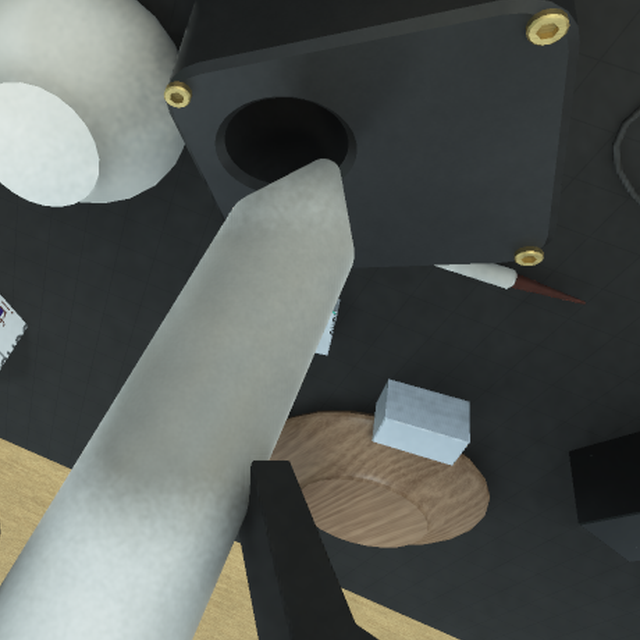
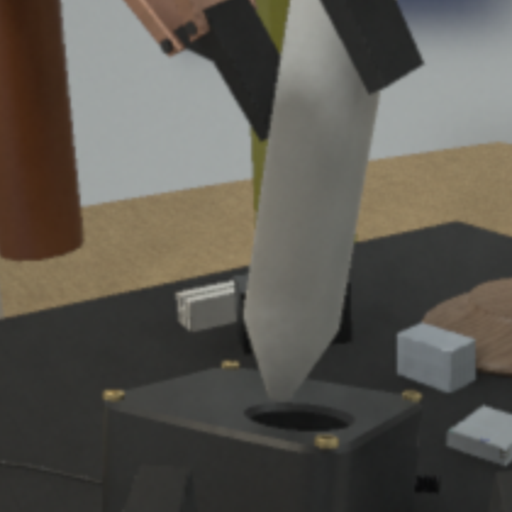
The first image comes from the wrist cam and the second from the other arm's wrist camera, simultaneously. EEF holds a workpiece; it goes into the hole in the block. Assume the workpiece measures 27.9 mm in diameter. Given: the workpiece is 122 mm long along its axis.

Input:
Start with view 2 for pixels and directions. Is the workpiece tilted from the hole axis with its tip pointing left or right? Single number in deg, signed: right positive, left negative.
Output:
-5
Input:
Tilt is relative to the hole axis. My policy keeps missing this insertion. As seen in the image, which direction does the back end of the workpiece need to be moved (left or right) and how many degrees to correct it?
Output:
Left, 5 degrees
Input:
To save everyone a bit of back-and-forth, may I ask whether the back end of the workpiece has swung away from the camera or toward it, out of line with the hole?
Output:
Toward
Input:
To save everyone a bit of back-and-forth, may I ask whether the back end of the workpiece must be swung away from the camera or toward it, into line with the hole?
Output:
Away
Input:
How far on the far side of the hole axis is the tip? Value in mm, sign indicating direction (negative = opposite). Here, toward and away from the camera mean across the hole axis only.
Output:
8.1
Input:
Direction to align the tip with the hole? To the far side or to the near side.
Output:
near side
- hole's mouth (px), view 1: [283, 150]
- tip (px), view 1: [325, 170]
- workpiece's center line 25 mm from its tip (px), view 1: [288, 242]
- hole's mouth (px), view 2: [299, 416]
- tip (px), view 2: [279, 396]
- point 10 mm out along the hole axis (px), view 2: [302, 383]
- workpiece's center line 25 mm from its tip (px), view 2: [291, 321]
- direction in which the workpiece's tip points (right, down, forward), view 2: [-0.17, 0.94, 0.29]
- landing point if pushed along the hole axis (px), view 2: [278, 408]
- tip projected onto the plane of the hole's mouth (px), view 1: [326, 159]
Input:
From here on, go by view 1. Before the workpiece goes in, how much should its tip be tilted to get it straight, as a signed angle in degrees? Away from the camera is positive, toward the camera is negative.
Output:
-7°
